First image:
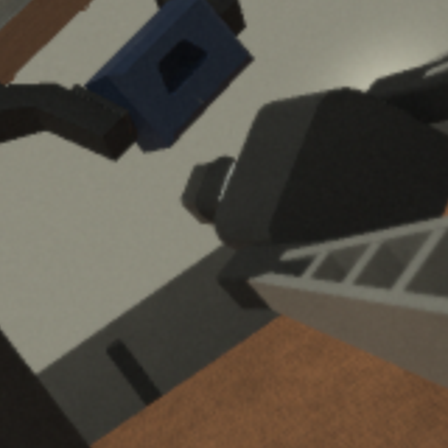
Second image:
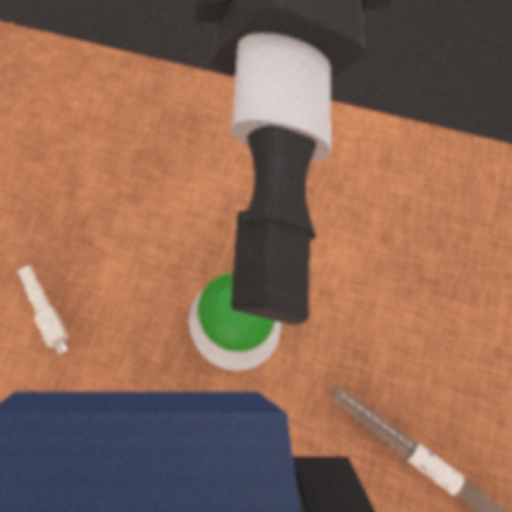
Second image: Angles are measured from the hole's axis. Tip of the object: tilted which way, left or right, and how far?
9° to the left
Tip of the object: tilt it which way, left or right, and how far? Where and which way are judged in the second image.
9° to the right
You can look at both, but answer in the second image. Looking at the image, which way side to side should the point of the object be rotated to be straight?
Right
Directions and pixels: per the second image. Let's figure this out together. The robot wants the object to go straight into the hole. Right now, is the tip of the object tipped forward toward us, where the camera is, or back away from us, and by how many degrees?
Back away from us, 2 degrees.
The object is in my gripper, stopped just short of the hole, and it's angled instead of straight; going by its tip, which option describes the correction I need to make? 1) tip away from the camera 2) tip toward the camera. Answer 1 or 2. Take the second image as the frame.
2
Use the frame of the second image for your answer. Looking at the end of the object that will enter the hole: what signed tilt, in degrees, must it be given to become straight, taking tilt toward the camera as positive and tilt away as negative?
2°
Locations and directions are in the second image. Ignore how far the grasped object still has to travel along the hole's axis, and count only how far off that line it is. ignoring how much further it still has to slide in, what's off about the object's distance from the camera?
it's too far
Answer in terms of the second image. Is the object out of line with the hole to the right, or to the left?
right
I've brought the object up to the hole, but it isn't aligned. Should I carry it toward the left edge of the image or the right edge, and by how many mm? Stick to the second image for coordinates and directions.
The left edge, 21.1 mm
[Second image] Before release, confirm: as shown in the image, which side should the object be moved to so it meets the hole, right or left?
Left
